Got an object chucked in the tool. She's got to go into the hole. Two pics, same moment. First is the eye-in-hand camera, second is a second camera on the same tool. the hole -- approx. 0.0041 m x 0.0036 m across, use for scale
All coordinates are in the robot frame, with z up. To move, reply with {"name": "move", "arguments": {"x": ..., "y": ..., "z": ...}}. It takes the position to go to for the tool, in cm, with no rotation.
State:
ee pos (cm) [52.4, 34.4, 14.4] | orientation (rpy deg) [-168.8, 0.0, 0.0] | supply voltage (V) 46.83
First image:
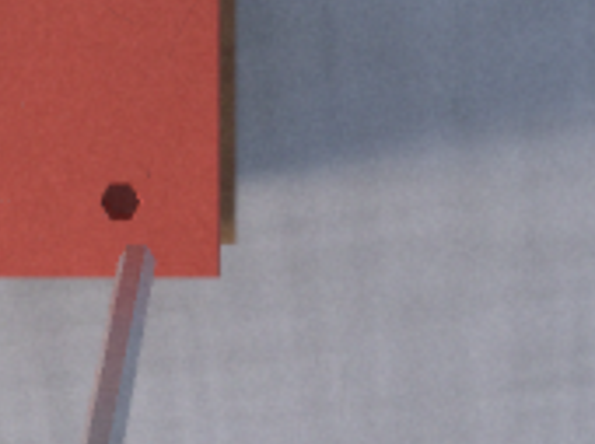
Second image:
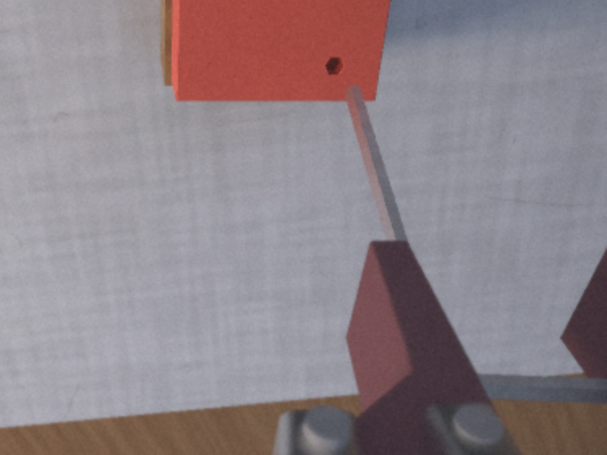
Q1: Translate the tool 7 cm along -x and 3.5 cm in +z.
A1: {"name": "move", "arguments": {"x": 45.4, "y": 34.4, "z": 17.9}}
